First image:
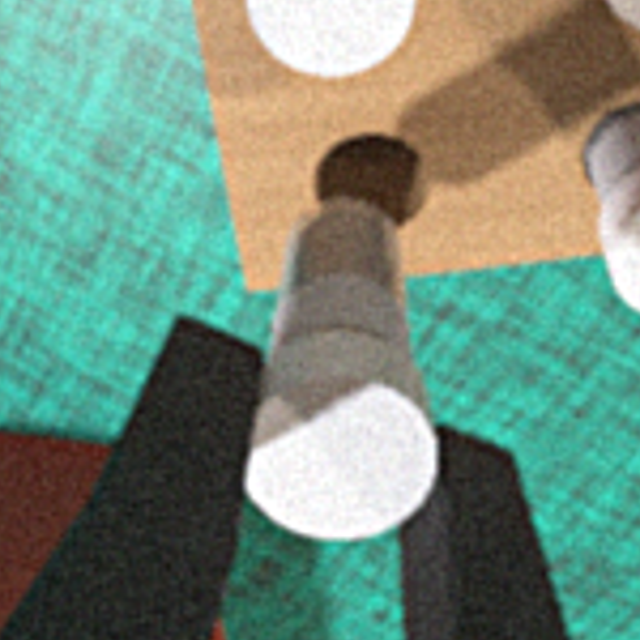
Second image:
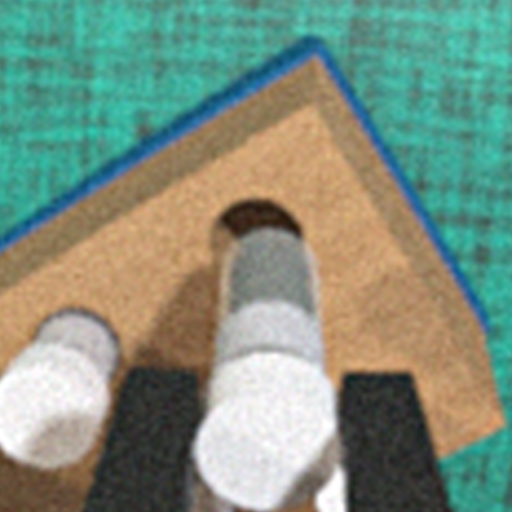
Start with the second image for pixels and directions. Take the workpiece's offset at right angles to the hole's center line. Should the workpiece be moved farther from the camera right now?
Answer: Yes
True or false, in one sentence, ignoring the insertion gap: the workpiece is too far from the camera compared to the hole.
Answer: False, it is not too far from the camera.
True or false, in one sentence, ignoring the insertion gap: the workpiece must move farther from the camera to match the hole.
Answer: True, it must move farther from the camera.
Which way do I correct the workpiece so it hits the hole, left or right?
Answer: left
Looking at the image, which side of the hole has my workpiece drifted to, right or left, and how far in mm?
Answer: Right, 2.8 mm
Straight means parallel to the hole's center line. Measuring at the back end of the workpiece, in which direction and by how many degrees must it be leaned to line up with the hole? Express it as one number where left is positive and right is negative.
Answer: +5°
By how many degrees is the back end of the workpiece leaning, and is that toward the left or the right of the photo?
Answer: 5°, toward the right.
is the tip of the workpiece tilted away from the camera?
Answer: no
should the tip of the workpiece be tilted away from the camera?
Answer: yes
